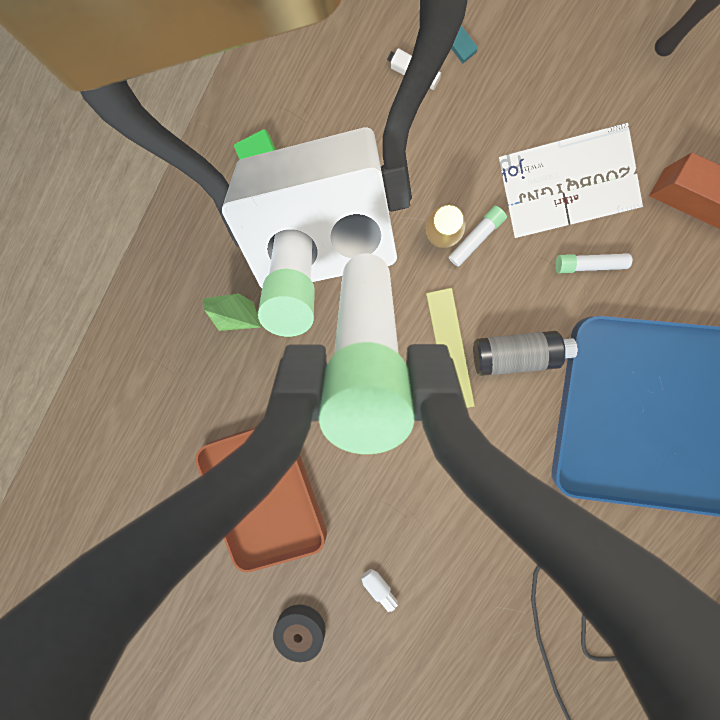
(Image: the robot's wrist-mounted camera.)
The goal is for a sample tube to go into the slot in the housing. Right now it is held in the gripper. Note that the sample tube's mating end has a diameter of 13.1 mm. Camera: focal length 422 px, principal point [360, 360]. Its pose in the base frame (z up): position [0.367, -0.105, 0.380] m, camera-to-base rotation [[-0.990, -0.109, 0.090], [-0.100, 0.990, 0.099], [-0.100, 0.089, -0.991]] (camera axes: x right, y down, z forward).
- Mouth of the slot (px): [356, 237]
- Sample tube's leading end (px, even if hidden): [366, 274]
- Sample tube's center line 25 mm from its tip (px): [366, 320]
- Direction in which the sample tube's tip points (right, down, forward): [0.01, -0.59, 0.81]
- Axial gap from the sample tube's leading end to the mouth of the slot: 27.4 mm
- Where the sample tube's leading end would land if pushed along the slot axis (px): [361, 221]
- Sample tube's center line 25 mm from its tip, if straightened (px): [372, 339]
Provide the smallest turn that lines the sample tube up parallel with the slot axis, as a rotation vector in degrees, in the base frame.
[-13, -4, 1]
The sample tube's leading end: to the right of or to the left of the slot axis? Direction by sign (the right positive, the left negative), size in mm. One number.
2.1
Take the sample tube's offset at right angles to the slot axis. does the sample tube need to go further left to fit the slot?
yes
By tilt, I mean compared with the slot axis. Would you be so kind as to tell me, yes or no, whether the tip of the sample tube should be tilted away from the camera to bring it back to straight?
No
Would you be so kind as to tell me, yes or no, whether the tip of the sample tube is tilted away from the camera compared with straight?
Yes
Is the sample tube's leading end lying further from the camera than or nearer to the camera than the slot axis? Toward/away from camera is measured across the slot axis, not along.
Nearer
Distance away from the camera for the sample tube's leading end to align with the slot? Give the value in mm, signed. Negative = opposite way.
5.5
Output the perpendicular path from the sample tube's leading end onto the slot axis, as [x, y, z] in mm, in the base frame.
[1.7, 4.3, -3.7]
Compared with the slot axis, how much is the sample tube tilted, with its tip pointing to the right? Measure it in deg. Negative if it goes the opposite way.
2
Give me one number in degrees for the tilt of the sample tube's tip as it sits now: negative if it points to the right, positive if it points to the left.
-2°
